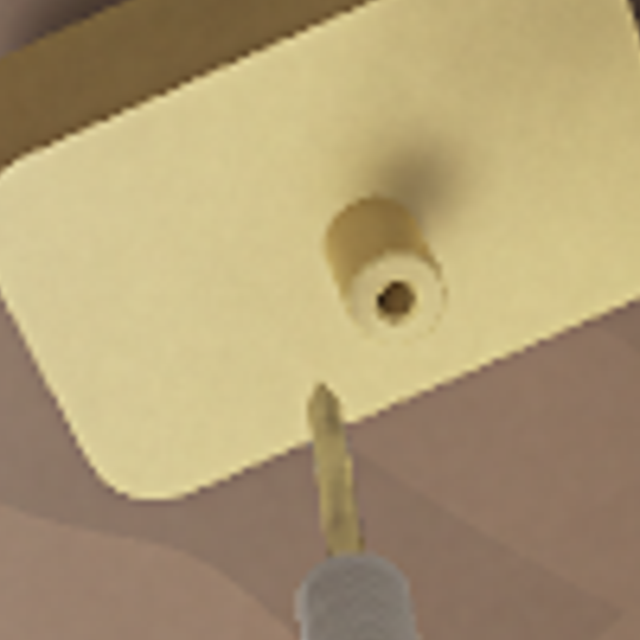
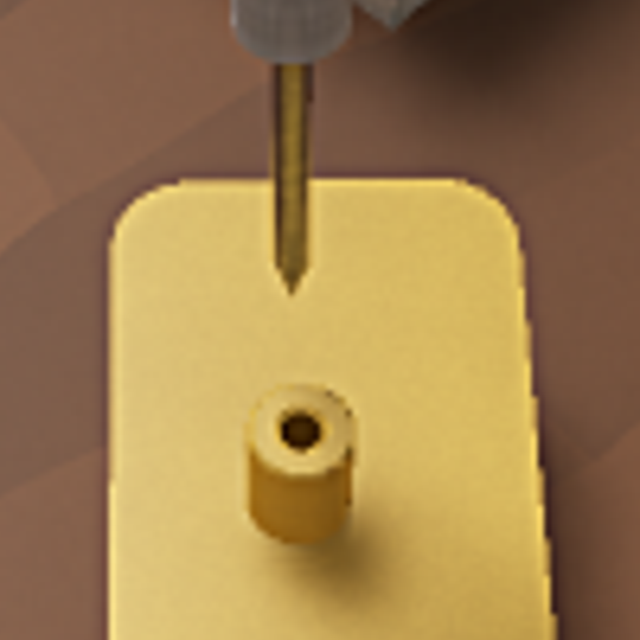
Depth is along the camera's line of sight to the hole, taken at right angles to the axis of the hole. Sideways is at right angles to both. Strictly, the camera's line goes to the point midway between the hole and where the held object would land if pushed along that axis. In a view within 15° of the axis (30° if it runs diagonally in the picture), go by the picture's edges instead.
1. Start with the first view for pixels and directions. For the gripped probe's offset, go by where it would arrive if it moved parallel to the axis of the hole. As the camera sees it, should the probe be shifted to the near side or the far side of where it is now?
the near side

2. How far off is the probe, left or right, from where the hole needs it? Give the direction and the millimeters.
9 mm left

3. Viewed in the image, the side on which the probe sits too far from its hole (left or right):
Left

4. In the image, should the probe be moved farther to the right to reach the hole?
Yes

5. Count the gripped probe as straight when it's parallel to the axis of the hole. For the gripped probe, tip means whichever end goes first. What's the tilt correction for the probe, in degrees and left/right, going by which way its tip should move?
6° left

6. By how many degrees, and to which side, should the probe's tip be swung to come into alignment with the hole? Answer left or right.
6 degrees, left
